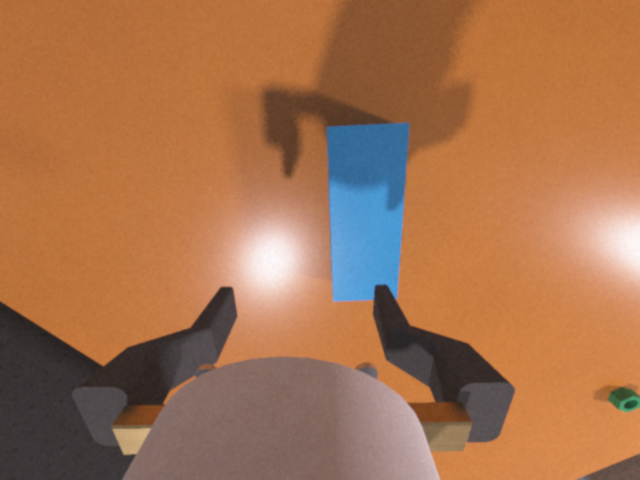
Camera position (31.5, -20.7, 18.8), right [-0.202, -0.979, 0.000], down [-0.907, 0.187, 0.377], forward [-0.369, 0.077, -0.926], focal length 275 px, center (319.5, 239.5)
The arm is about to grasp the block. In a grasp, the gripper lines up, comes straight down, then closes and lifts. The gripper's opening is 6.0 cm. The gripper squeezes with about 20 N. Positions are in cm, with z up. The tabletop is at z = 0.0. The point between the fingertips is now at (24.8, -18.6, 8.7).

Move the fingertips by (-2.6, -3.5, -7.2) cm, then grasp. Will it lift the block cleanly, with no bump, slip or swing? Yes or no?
Yes

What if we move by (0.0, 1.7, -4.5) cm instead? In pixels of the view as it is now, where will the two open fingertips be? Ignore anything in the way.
(230, 262) and (331, 261)

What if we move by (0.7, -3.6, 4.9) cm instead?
(306, 368) and (545, 366)
